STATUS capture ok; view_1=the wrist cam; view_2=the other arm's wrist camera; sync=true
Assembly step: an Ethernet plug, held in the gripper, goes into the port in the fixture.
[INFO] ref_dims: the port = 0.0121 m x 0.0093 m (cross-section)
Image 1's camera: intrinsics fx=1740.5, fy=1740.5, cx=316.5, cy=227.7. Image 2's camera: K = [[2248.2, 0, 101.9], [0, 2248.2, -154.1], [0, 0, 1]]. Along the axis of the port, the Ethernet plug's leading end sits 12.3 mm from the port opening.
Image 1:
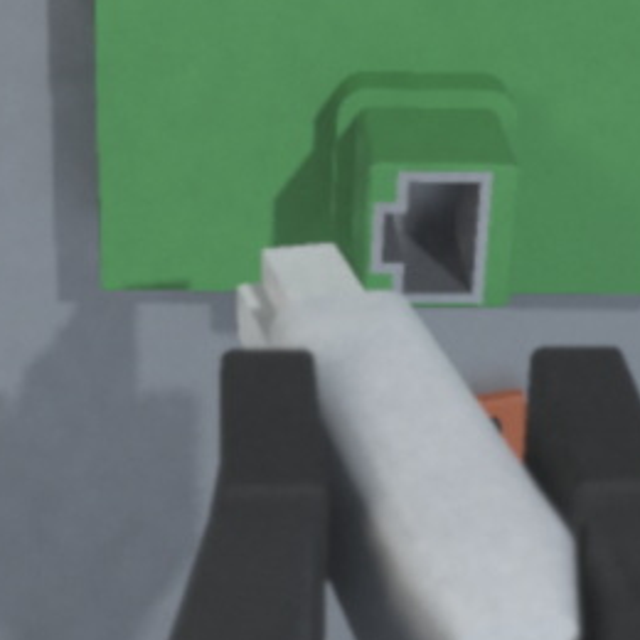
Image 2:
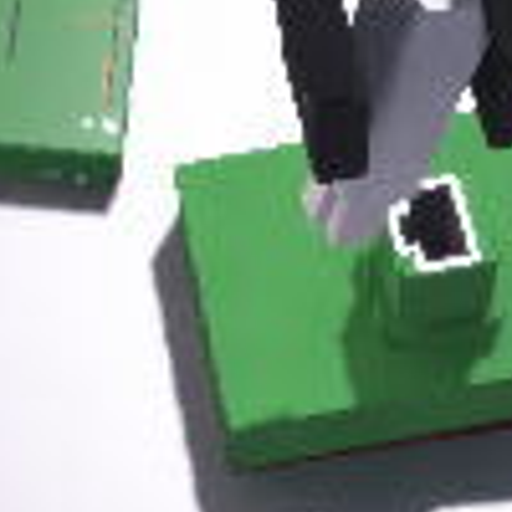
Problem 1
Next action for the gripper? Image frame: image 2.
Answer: Tilt the Ethernet plug's tail end 10.8° left and 4.6° toward the camera, pivoting on its leading end. Move the Ethernet plug 14 mm right and 5 mm away from the camera. Then push it straight in.
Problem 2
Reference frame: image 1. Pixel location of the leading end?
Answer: (296, 303)
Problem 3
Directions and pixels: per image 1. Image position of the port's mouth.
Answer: (440, 238)
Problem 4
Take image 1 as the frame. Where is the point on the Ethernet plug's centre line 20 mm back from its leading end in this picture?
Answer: (355, 407)
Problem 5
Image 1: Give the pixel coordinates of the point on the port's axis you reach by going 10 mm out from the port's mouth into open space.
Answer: (452, 283)
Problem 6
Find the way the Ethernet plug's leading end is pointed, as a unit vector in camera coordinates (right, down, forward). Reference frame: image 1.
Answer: [-0.25, -0.39, 0.89]
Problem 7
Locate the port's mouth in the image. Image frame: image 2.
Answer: (437, 223)
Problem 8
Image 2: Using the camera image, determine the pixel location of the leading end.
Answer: (343, 209)
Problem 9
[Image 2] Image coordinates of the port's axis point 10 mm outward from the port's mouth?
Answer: (441, 191)
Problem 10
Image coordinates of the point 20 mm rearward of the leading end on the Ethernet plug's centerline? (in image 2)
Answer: (374, 133)
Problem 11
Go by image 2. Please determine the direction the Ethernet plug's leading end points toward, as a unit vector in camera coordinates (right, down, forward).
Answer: [-0.13, 0.63, 0.77]
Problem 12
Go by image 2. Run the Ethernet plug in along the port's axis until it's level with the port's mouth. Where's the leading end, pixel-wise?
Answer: (341, 248)
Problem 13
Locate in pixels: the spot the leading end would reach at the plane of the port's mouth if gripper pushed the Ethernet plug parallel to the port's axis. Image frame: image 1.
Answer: (292, 247)
